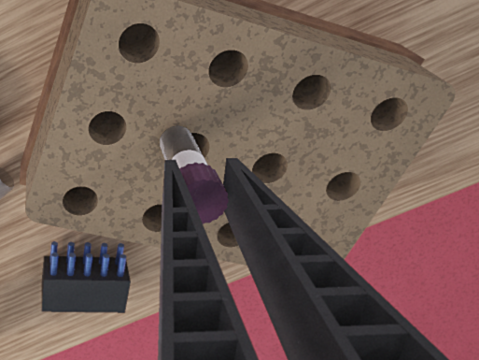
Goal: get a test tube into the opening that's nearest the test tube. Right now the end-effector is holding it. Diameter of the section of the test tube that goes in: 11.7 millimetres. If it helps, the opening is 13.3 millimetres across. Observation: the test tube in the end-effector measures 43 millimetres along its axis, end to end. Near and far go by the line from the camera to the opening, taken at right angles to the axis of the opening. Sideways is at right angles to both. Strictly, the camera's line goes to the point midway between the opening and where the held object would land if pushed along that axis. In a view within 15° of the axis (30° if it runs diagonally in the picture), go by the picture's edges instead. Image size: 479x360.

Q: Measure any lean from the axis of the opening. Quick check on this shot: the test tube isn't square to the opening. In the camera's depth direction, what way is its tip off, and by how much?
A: Away from the camera, 6°

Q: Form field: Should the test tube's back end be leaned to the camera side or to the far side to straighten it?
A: The back end should be leaned 6° to the far side.

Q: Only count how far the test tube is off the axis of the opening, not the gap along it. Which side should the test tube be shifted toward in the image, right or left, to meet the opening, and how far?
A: Right, 3.7 mm

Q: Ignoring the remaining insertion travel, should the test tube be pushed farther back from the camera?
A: Yes.

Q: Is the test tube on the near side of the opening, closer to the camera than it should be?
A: Yes
